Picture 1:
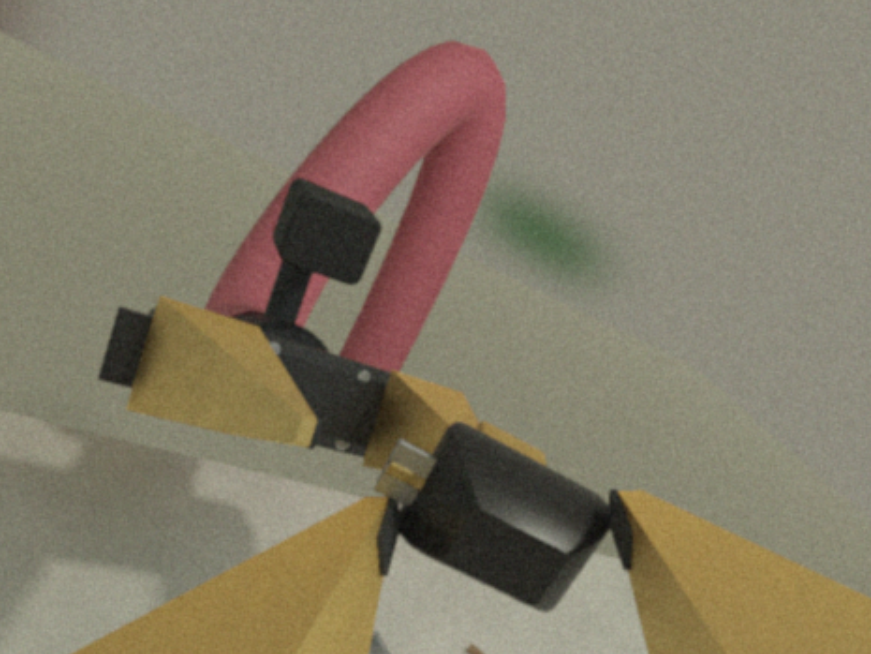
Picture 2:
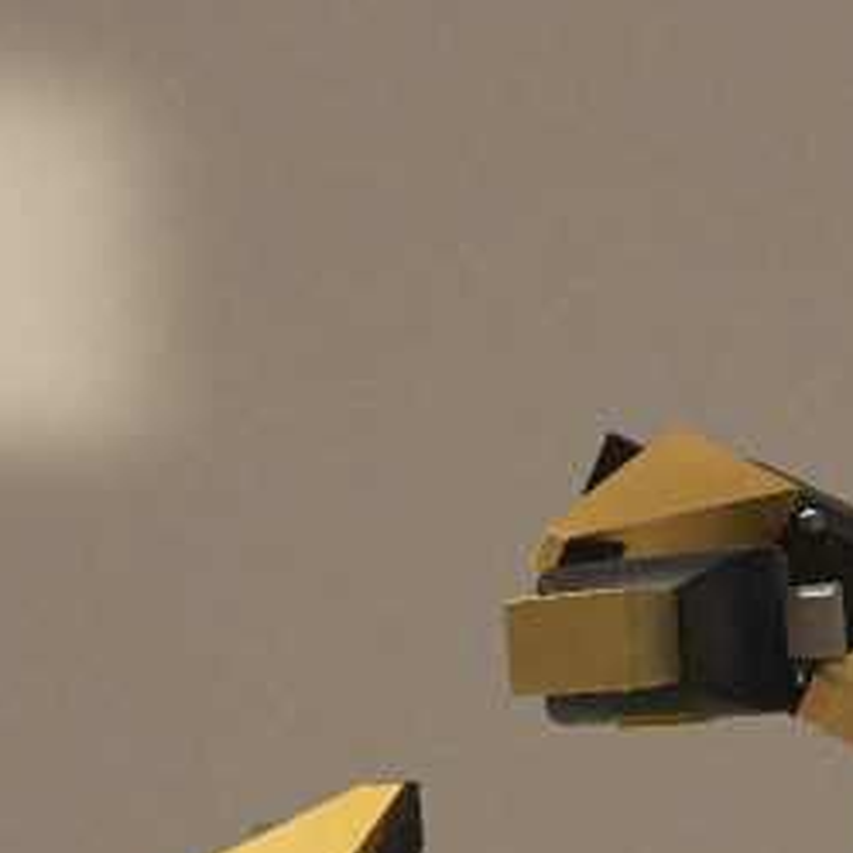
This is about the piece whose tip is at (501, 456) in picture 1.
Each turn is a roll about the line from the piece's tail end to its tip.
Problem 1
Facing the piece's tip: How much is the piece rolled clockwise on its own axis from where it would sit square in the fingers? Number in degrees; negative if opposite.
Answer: -31
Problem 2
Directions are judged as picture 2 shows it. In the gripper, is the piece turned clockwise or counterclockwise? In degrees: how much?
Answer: Counterclockwise, 31°
